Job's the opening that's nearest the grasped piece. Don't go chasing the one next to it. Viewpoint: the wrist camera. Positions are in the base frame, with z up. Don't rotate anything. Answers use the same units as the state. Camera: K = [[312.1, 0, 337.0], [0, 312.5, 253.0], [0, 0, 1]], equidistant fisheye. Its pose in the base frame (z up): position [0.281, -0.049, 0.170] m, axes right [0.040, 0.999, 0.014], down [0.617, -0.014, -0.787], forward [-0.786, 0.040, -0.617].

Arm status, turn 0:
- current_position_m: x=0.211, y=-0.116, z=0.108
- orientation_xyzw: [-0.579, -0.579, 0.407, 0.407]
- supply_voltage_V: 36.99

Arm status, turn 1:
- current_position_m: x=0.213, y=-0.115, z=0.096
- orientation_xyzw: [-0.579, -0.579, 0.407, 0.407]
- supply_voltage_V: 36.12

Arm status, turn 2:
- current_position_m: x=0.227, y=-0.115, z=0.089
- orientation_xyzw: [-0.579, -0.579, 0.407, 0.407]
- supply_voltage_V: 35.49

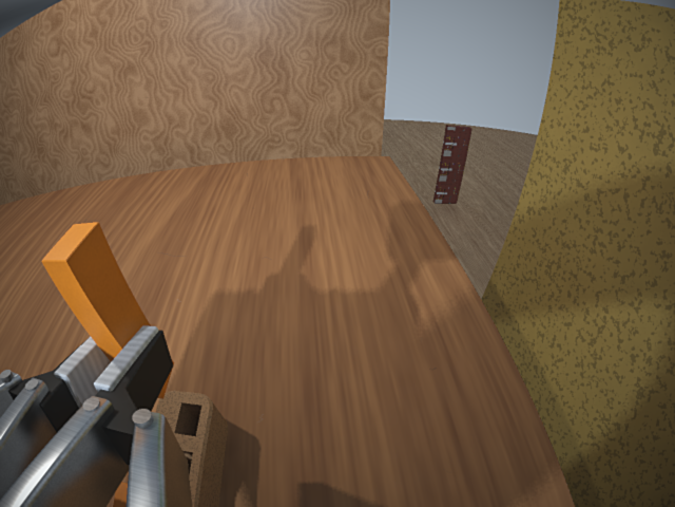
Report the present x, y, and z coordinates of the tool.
x=0.227, y=-0.115, z=0.089
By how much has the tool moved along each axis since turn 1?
x=0.014, y=0.000, z=-0.007
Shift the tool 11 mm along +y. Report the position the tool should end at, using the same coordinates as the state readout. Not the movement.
x=0.227, y=-0.104, z=0.089
